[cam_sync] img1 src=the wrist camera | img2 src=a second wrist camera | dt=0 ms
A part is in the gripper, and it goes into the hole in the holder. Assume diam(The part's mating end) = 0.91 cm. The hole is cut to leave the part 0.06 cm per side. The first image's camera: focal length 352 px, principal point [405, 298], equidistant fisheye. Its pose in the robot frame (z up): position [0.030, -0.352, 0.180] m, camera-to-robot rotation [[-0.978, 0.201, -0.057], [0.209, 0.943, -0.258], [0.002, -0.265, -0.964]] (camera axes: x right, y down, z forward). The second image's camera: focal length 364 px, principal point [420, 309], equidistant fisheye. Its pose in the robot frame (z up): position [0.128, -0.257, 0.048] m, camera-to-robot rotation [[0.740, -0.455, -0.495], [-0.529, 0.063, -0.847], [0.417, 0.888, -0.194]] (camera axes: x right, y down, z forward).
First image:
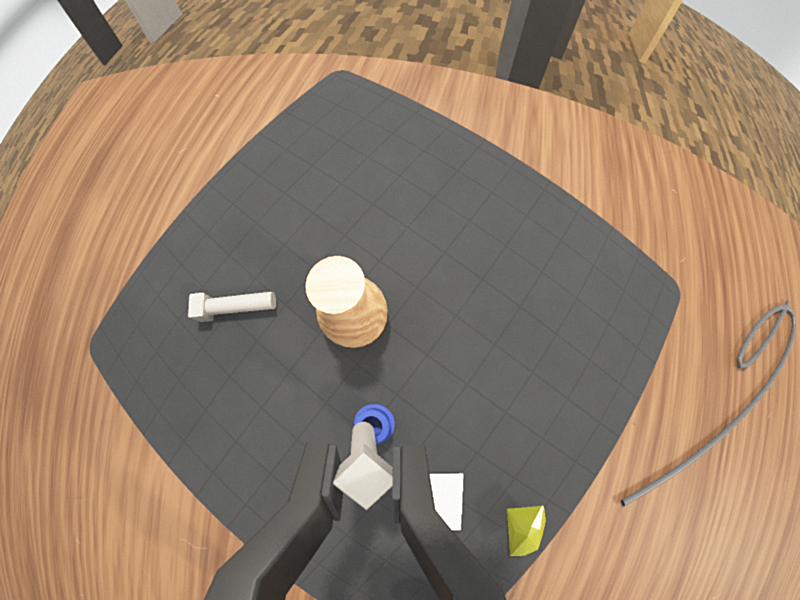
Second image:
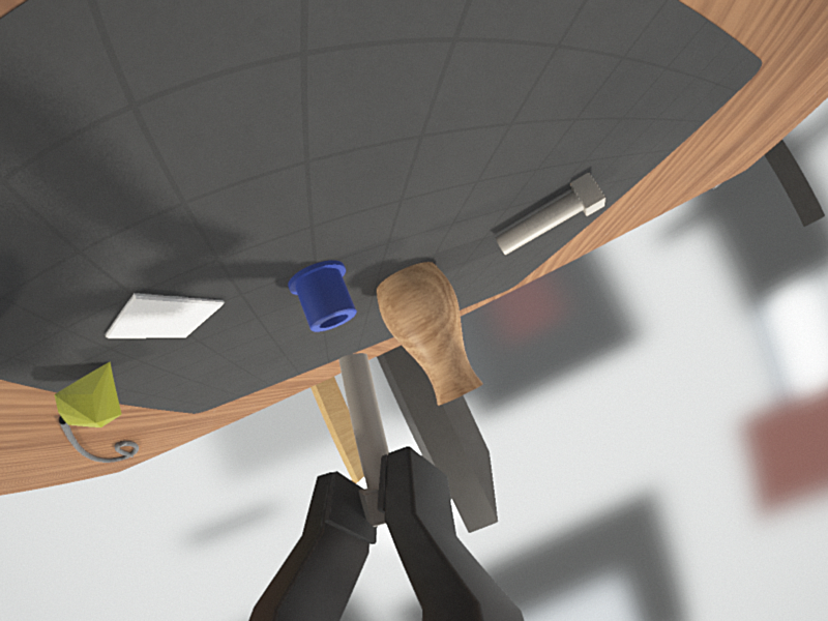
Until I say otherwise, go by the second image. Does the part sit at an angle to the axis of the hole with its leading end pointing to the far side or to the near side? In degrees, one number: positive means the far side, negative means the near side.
5

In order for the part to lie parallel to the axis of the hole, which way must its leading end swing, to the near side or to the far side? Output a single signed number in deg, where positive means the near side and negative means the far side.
5

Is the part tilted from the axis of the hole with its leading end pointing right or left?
Right

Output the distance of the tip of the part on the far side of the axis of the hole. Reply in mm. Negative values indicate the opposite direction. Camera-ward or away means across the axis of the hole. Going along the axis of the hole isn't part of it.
-2

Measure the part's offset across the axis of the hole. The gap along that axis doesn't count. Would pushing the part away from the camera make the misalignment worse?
No

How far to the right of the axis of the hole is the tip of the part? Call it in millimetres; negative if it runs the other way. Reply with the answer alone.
1

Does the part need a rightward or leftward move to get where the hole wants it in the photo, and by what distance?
Leftward, 1 mm
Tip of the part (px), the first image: [363, 432]
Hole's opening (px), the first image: [371, 427]
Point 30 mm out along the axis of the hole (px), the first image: [363, 434]
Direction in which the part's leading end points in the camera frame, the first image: [-0.12, 0.08, 0.99]
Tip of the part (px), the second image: [353, 357]
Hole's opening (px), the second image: [334, 321]
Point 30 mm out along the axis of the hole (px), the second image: [370, 407]
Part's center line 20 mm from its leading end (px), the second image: [366, 420]
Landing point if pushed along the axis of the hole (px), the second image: [336, 318]
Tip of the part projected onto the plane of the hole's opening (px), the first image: [366, 429]

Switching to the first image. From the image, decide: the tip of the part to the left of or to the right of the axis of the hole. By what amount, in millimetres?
Left, 2 mm
